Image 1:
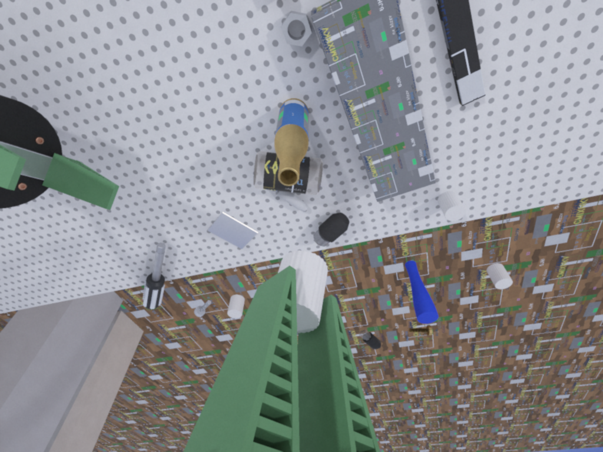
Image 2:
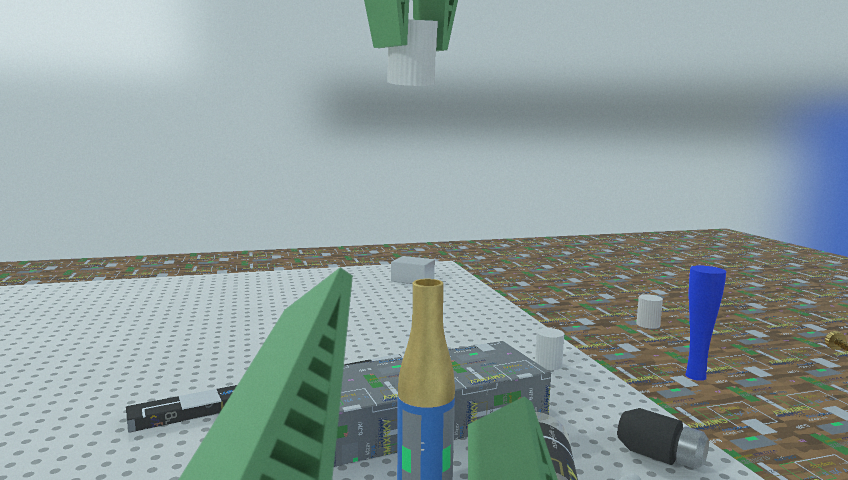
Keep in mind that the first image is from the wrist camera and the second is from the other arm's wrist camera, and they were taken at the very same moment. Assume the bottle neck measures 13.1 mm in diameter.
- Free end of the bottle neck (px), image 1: (288, 177)
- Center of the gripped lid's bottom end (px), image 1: (304, 266)
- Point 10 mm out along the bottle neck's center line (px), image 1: (287, 186)
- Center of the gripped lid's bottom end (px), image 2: (410, 82)
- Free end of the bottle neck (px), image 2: (428, 282)
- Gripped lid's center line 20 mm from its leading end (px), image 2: (412, 31)
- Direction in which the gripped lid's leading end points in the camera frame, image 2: [-0.05, 0.93, 0.36]
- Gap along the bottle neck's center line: 82.2 mm
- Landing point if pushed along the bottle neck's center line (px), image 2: (409, 275)
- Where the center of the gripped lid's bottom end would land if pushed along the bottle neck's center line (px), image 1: (305, 165)
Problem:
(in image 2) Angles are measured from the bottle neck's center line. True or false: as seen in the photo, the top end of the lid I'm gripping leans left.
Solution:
False
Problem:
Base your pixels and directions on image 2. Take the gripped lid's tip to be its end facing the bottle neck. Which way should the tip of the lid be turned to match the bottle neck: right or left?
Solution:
Right
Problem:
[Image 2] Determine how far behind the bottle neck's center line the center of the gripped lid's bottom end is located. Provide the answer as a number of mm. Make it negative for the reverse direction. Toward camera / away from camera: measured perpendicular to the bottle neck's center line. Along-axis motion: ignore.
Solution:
10.5
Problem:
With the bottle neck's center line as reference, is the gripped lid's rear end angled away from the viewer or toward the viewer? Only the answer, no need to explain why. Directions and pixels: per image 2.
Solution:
Toward
